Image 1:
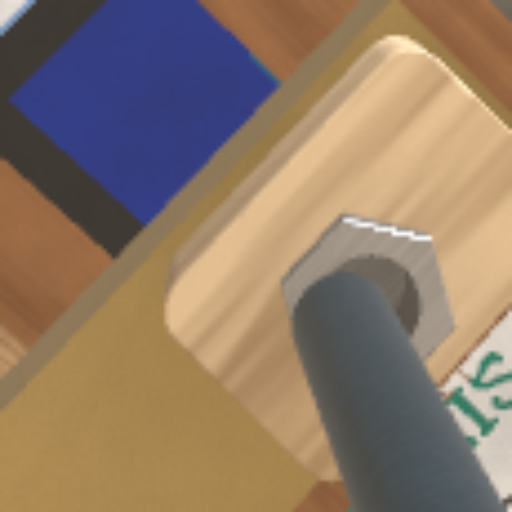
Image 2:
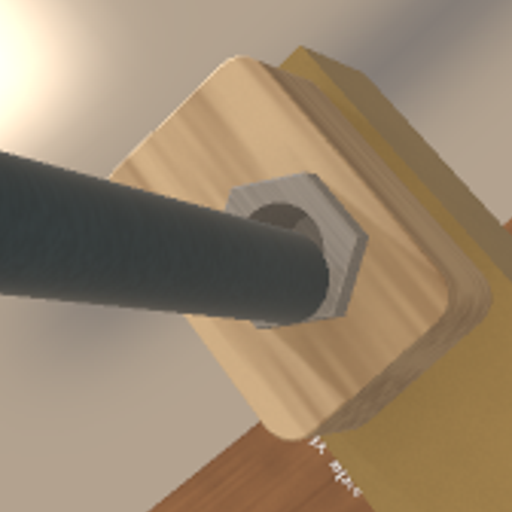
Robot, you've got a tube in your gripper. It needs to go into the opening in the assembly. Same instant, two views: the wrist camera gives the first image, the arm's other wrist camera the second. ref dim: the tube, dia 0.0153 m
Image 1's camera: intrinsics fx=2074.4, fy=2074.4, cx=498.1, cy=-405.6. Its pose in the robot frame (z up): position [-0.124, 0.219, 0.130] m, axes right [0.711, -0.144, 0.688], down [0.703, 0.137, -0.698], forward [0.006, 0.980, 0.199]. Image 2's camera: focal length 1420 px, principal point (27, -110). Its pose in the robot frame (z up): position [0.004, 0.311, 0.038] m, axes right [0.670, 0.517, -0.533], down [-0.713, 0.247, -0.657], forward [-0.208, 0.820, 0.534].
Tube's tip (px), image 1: (342, 324)
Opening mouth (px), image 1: (369, 307)
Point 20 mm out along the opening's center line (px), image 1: (380, 335)
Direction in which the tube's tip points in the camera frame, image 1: [-0.18, 0.10, 0.98]
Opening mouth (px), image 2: (279, 249)
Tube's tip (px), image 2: (284, 276)
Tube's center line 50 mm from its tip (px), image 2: (164, 254)
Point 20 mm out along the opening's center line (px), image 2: (232, 244)
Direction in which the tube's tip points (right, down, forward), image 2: [0.48, 0.29, 0.83]
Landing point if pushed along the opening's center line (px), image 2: (288, 276)
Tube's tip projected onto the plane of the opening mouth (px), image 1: (341, 321)

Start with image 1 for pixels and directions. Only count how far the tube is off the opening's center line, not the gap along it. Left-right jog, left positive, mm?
-4.2 mm

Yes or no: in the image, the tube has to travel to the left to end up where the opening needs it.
No

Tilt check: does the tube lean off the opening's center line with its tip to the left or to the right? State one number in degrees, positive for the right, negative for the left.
-2

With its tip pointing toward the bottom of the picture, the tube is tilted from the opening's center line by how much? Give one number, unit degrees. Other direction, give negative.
-2

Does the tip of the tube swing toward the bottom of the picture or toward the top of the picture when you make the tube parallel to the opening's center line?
Down

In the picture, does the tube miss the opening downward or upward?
It misses downward in the picture.

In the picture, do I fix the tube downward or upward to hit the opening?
Fix it upward in the picture.
